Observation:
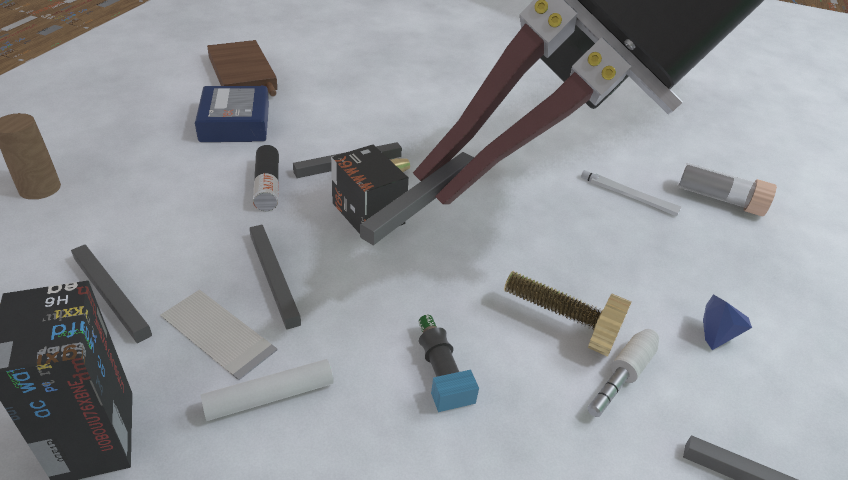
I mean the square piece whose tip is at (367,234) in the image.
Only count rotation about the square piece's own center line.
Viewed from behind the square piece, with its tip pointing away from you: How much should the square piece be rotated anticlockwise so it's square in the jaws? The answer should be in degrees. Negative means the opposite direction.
+25.6
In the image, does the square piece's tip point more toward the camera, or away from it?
toward
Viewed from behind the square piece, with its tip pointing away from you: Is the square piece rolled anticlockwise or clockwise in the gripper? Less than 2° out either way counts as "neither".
clockwise
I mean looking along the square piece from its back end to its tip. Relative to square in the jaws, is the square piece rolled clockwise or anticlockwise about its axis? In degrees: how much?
clockwise, 25.6°
